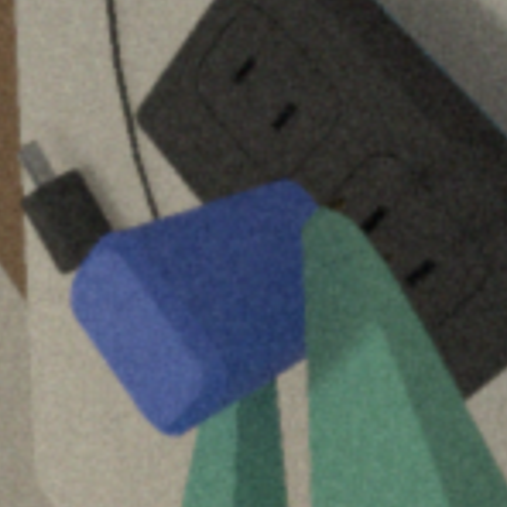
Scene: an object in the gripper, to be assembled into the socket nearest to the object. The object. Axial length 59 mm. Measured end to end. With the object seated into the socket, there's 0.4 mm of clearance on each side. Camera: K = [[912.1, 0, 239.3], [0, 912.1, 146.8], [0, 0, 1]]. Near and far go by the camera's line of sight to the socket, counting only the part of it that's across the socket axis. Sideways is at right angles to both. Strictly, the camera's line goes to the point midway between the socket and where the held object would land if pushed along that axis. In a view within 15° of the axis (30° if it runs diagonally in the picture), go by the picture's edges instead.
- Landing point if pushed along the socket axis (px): (377, 227)
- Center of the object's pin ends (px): (357, 236)
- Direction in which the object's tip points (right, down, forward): [0.59, -0.14, 0.80]

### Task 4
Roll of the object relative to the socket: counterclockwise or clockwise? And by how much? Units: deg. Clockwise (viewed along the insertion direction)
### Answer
0 degrees
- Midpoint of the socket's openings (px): (396, 245)
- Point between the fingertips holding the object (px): (285, 262)

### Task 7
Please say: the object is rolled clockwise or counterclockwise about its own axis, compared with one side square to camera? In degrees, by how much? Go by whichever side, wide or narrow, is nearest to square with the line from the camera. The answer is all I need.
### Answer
Counterclockwise, 18 degrees
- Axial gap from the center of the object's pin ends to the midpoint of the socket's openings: 7.7 mm
